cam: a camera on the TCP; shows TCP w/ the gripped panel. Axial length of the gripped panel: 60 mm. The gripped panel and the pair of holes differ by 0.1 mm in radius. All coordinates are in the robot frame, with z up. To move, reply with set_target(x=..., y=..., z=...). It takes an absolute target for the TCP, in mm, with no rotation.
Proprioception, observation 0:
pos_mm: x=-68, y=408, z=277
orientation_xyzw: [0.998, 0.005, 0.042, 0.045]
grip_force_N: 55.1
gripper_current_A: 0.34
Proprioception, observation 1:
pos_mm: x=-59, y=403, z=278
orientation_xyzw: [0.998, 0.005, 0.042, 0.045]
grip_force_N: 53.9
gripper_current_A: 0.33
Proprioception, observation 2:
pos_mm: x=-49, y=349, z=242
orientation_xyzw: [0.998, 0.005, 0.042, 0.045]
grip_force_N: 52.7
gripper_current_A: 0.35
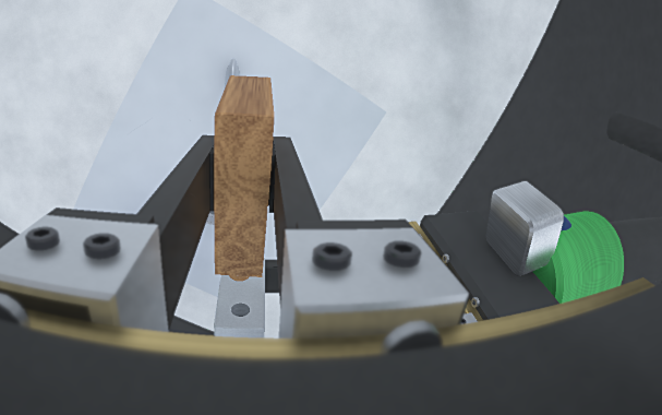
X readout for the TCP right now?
-49 mm
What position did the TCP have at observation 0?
x=-68, y=408, z=277
